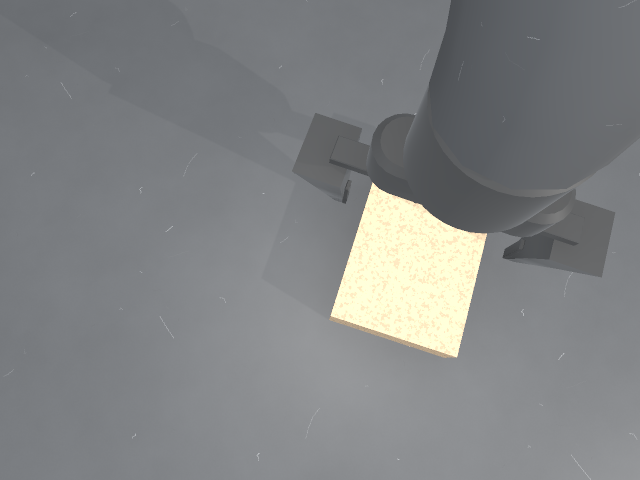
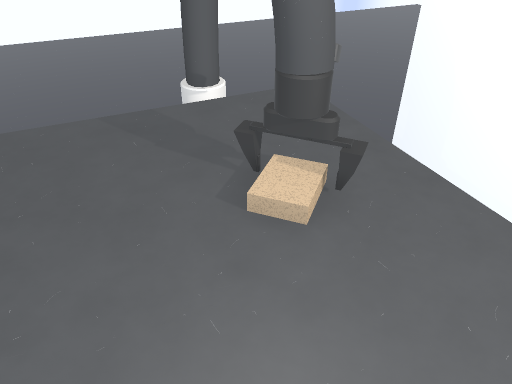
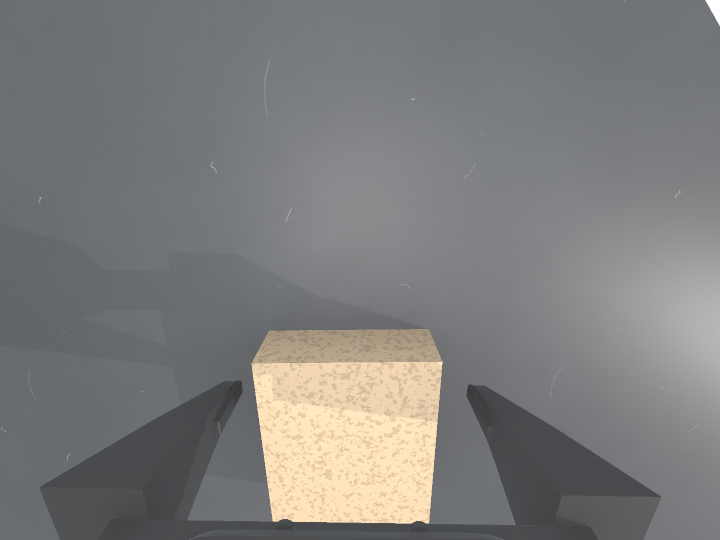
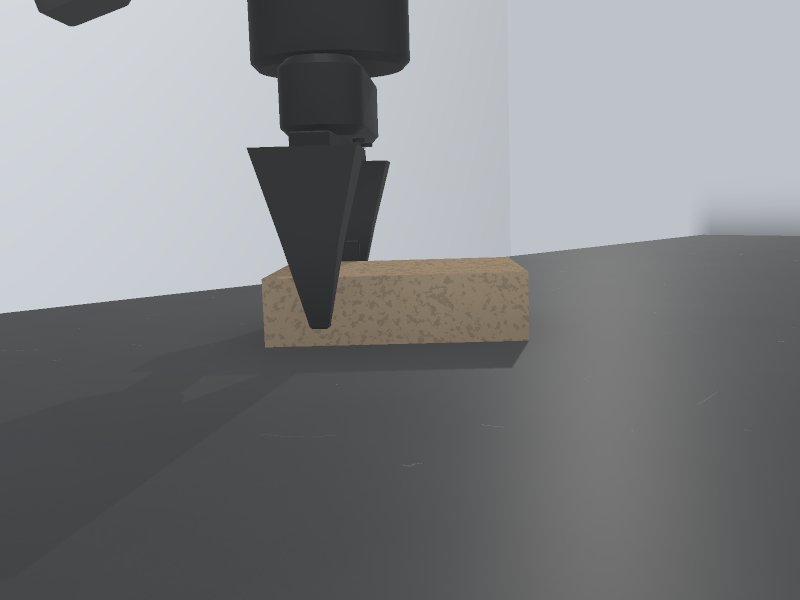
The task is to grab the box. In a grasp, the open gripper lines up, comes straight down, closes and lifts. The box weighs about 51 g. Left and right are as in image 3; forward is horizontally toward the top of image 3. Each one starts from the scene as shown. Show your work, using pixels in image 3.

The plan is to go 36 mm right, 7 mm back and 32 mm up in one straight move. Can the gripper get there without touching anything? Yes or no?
Path of the gripper's tip: (355, 387) to (448, 457)
Height above the table: 9 mm to 41 mm
After 18 mm, a finger hits the box at (258, 411).
Answer: No

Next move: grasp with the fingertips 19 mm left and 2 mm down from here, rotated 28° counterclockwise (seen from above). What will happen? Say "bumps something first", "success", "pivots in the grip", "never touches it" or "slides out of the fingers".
Open fingertips: (222, 423) and (416, 340)
Their height above the table: 7 mm
Way in: a finger hits the box at (432, 369).
Answer: bumps something first

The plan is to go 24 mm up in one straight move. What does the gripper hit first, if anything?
Path of the gripper's tip: (355, 387) to (354, 428)
Height above the table: 9 mm to 34 mm
Nothing is in the way.
Answer: Nothing

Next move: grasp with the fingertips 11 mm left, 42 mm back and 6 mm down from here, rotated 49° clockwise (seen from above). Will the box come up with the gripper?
Open fingertips: (263, 381) and (394, 501)
Their height above the table: 3 mm
Way in: a finger hits the box at (257, 404).
Answer: No

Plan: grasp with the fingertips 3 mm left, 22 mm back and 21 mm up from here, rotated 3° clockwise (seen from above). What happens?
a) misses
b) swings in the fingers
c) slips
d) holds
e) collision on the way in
Open fingertips: (224, 455) and (468, 469)
Their height above the table: 30 mm
Way in: clear.
Between the pads: nothing. They close 4 mm short of it.
Answer: a

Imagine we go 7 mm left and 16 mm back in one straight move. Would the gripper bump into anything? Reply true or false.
Path of the gripper's tip: (355, 387) to (340, 414)
Height above the table: 9 mm to 9 mm
Nothing is in the way.
Answer: false
